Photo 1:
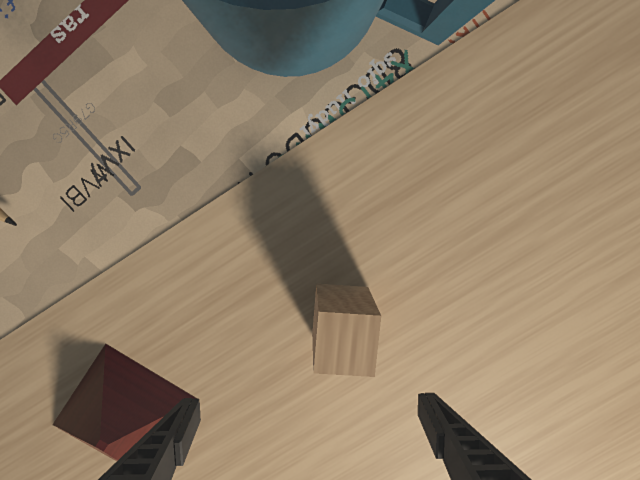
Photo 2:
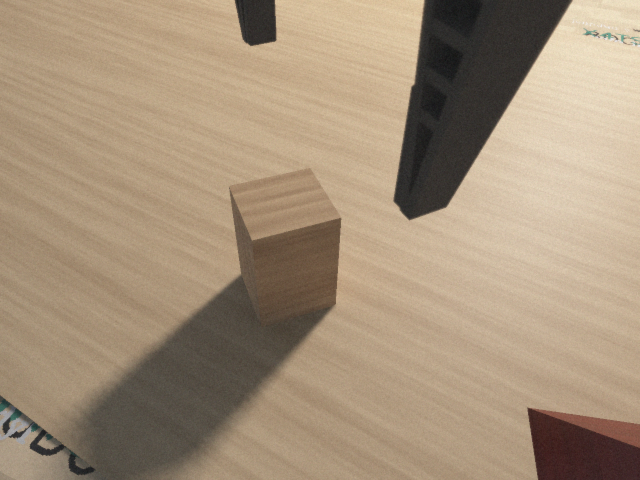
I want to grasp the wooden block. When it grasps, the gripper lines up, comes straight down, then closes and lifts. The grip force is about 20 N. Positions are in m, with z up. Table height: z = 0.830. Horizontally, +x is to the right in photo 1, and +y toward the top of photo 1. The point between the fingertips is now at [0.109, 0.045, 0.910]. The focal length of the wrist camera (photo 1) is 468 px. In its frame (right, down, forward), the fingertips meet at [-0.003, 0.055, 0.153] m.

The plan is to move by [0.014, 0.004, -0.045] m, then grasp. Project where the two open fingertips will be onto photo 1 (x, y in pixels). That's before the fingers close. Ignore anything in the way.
[258, 341] and [426, 338]

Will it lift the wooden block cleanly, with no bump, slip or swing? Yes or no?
Yes
